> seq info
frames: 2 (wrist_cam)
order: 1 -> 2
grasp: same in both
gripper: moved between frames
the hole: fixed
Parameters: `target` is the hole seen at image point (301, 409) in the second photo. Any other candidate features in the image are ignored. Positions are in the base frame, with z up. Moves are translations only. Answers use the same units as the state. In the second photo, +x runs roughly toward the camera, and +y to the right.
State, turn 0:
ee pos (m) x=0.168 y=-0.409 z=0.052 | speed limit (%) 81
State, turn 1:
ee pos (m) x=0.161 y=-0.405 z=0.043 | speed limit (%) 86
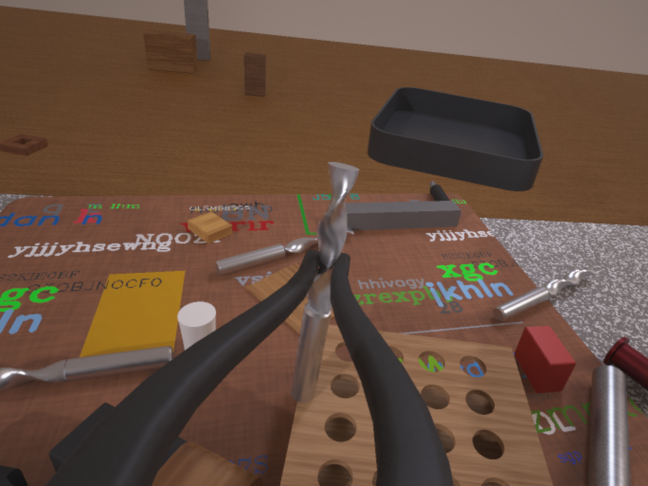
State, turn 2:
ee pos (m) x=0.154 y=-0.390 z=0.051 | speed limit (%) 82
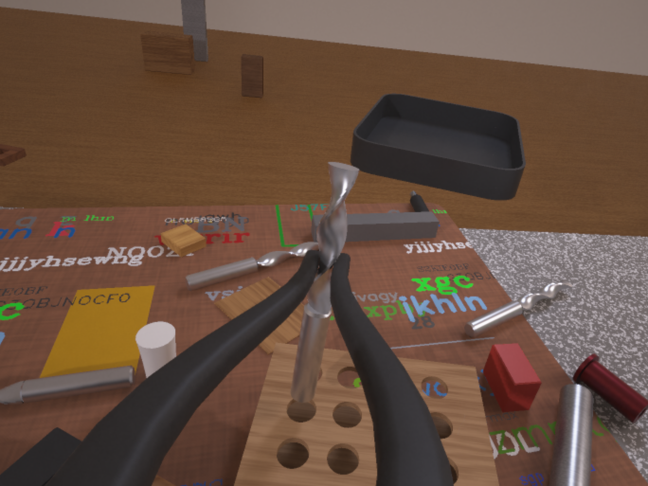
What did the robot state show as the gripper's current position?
x=0.154 y=-0.390 z=0.051

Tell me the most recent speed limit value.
82%

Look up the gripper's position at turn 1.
x=0.161 y=-0.405 z=0.043
